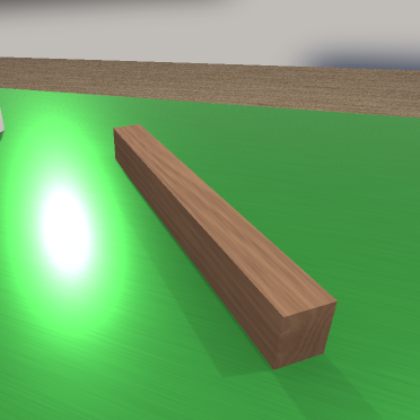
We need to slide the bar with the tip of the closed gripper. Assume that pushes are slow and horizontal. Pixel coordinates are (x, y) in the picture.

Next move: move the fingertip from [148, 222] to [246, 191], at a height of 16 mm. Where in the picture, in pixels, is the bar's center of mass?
[181, 201]

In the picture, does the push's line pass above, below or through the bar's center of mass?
Below it

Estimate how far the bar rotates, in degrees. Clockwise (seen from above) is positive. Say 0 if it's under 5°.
-28
